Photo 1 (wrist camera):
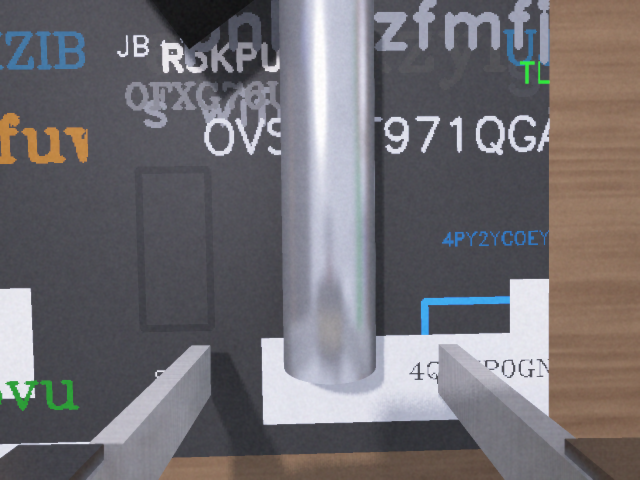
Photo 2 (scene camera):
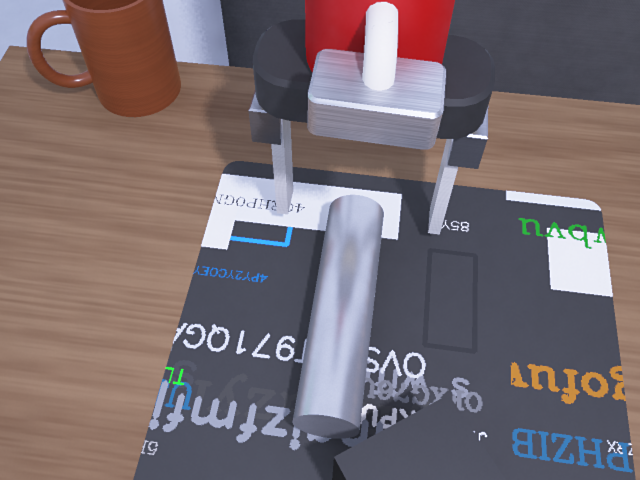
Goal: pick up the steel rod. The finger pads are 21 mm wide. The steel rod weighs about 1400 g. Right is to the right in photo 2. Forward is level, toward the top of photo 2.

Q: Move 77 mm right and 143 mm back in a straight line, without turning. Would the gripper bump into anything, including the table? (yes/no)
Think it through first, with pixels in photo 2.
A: Path of the gripper's tip: [359, 211] to [500, 409]
Height above the table: 15 mm to 15 mm
After 48 mm, a finger hits the steel rod at [324, 236].
Answer: yes
